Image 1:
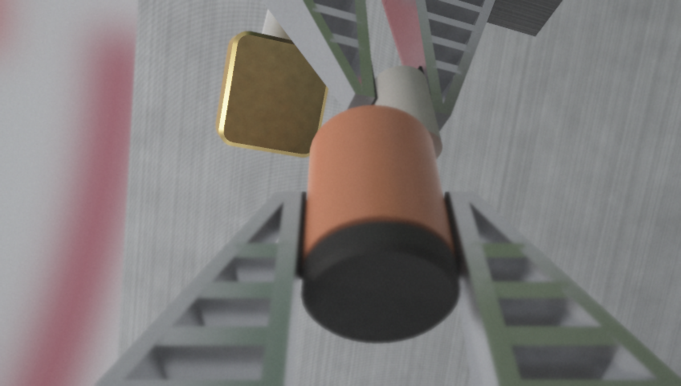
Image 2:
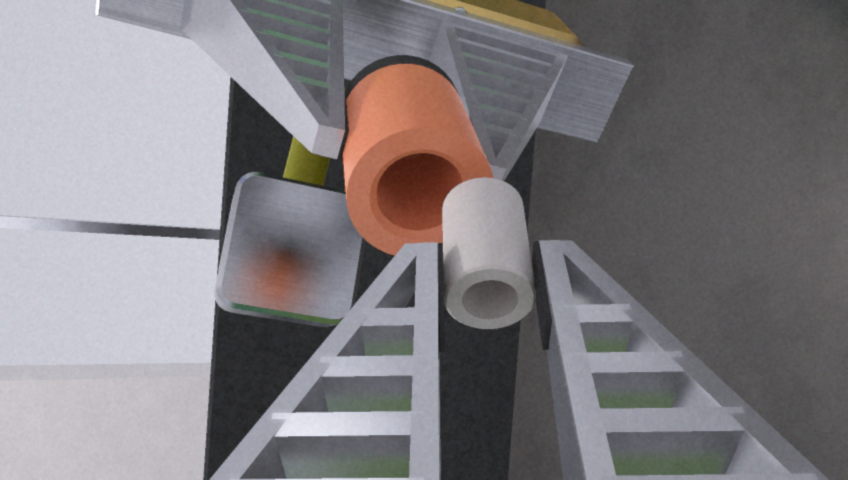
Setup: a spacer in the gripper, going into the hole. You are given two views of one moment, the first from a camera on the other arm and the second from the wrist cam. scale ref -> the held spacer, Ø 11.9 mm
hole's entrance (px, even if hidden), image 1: (371, 157)
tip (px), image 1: (411, 151)
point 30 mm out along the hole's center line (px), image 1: (366, 72)
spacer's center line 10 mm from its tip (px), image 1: (404, 114)
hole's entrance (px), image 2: (421, 196)
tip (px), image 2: (482, 209)
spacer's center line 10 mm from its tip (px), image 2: (486, 256)
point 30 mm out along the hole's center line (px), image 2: (451, 321)
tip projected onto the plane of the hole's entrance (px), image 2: (476, 192)
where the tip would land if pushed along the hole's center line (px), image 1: (414, 168)
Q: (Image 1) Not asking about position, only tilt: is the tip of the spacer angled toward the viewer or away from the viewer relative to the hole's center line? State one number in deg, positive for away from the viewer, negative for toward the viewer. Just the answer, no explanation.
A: 11.1
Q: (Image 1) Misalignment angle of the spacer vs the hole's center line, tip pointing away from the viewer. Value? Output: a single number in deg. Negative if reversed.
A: 11.1
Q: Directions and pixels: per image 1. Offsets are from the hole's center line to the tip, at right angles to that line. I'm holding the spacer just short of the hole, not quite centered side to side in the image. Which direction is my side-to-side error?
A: Rightward.
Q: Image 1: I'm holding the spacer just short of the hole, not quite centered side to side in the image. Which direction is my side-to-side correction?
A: Leftward.
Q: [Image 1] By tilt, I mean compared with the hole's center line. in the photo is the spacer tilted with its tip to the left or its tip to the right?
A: right
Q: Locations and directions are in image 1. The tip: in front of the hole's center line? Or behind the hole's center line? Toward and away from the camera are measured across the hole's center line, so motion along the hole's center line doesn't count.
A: behind
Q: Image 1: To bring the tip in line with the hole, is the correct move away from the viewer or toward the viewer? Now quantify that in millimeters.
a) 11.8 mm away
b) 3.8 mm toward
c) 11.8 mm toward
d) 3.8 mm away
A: b
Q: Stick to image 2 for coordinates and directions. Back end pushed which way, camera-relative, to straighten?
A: Toward the camera.
